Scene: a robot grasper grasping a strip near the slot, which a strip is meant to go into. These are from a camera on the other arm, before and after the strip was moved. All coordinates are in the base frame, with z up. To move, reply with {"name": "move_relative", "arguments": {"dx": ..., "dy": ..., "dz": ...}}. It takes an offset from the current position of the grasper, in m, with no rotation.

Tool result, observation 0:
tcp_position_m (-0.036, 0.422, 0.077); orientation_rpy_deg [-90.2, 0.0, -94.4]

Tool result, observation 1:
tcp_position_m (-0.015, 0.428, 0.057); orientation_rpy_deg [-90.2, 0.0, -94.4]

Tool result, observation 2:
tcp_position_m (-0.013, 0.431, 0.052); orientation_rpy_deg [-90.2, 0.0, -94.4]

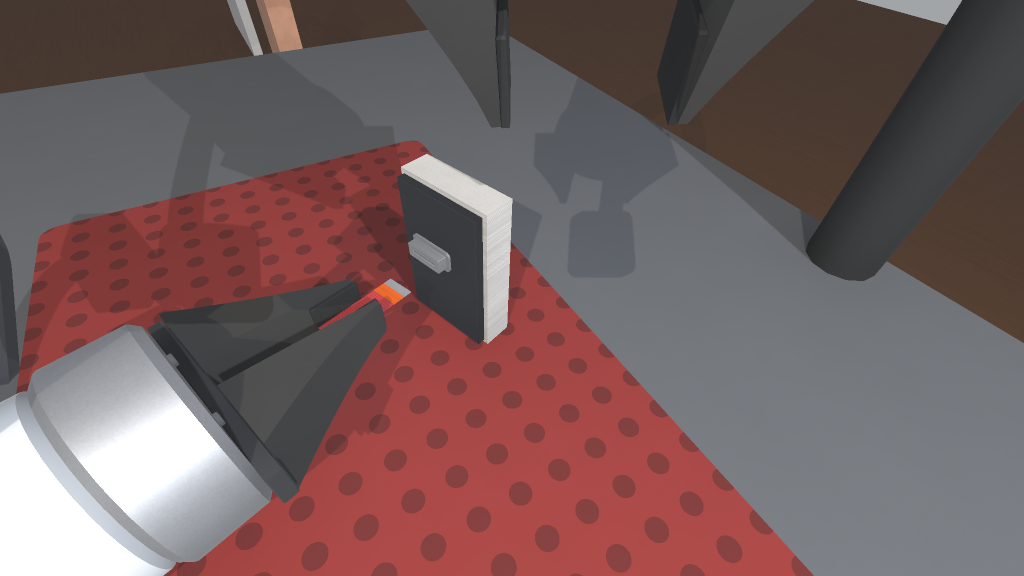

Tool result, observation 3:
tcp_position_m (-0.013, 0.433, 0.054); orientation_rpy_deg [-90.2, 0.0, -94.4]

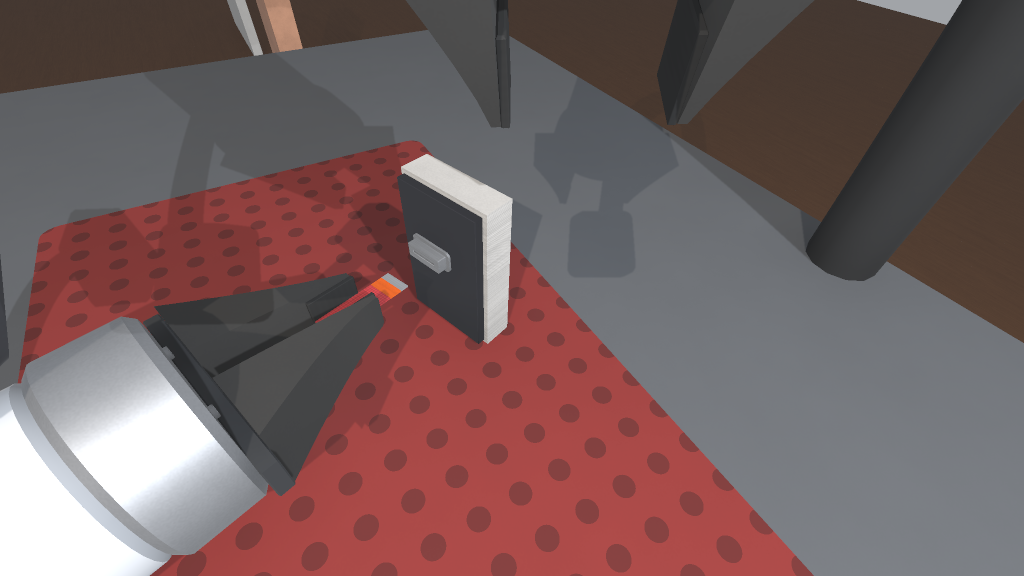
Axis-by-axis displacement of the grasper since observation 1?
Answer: (0.002, 0.005, -0.003)
